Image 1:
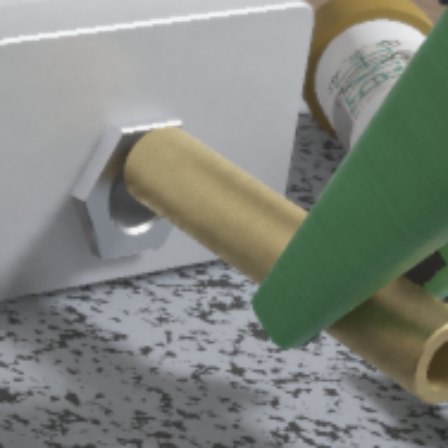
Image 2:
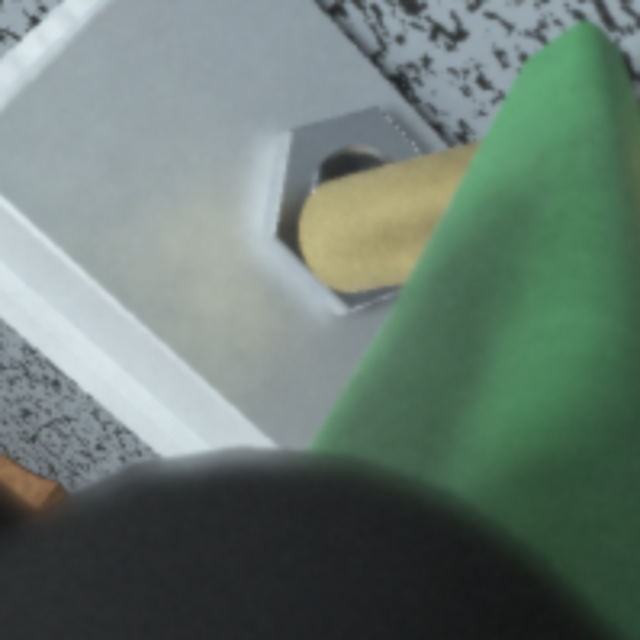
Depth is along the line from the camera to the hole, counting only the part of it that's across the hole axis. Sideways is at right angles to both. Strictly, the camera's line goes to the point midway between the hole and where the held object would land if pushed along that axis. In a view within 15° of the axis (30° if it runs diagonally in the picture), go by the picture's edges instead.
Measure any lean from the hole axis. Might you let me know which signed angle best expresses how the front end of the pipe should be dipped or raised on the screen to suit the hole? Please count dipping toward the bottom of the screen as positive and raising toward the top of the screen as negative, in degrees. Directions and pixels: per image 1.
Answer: +6°

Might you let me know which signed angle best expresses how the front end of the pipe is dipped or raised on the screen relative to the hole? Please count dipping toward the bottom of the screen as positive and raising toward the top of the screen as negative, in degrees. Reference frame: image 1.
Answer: -6°

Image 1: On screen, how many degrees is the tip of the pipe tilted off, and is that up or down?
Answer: 6°, up

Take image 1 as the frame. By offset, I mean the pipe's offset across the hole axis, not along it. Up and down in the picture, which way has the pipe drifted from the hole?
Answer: Up

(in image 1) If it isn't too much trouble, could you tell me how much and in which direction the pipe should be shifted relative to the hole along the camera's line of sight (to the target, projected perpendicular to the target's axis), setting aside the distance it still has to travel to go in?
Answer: 2.4 mm away from the camera

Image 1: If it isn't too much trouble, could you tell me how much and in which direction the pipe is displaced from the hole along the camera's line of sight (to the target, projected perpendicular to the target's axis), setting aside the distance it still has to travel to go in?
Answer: 2.4 mm toward the camera

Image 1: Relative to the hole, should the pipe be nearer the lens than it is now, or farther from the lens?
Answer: Farther

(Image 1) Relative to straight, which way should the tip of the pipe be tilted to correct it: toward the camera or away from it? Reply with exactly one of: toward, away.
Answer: toward
